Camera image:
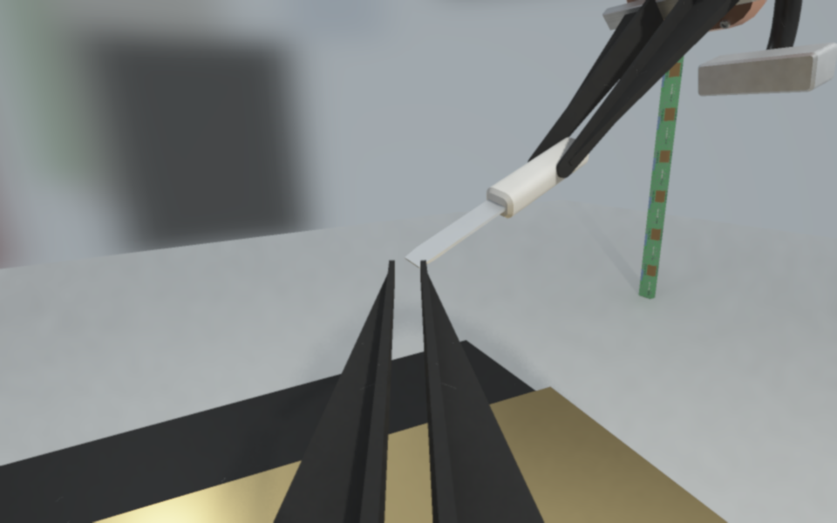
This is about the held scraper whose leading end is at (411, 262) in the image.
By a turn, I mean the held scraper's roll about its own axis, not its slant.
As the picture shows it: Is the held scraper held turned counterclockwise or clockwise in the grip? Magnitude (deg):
Clockwise, 17 deg
